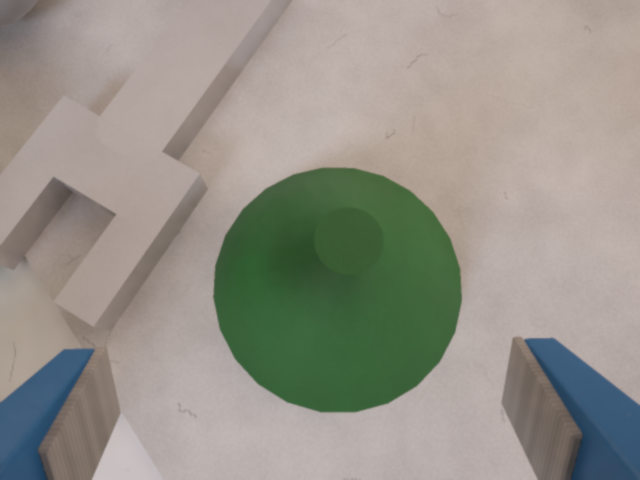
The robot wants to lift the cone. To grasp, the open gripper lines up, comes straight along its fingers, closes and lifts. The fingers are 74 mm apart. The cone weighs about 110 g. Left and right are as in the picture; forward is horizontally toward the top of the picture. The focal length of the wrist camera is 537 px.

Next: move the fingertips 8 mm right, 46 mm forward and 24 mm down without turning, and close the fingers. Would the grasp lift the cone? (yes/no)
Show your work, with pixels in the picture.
Open fingertips: (199, 192) and (488, 187)
Their height above the table: 45 mm
Way in: clear.
The fingers overlap it by 19 mm from their tips.
They meet a corner or a slope.
That's too steep for friction to hold.
Answer: no

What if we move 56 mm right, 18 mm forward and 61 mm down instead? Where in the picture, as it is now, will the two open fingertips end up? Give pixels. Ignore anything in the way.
(373, 319) and (611, 313)

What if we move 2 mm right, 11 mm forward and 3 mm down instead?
(137, 323) and (508, 315)

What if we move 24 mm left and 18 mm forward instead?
(2, 282) and (379, 275)

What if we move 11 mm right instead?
(175, 379) and (564, 370)
